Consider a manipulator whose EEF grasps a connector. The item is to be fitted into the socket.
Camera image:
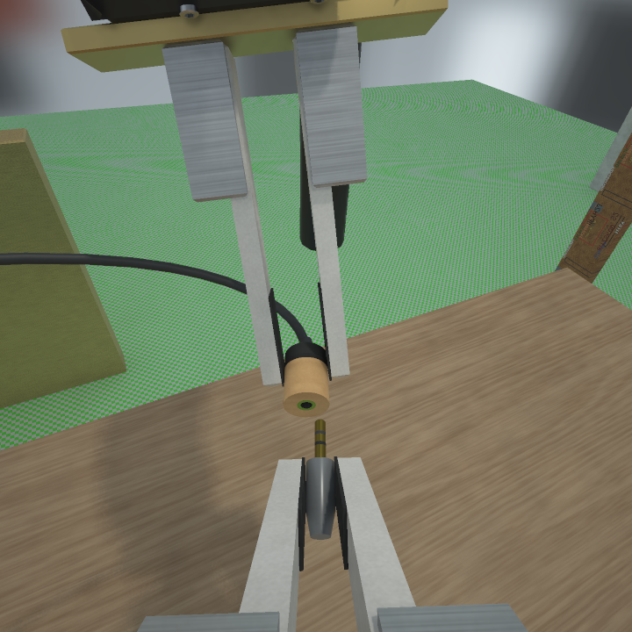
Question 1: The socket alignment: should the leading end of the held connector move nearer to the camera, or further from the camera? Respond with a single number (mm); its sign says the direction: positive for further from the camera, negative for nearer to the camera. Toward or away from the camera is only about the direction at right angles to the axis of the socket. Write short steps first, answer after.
Tip at (320, 420), socket at (306, 405)
Gap along the axis ≈ 9.3 mm
Pushed straight in, it lands at (319, 396)
Its miss has a component of 8.5 px nearer to the camera
Scale that way ≈ 1.58 px/mm
Offset = 8.5 / 1.58 = 5.4 mm
So: 5.4
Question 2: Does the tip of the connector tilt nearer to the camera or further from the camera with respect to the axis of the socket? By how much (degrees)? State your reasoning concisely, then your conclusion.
If it were straight, the connector would be seen about 60° from end-on
It's seen about 62° from end-on
Its tail end leans 62 - 60 = 2° further from the camera, so its tip points nearer to the camera
So: nearer, 2°
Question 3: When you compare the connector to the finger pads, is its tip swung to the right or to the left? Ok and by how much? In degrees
right, 2°
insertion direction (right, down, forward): [-0.03, -0.72, 0.69]
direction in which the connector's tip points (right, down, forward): [0.00, -0.73, 0.68]
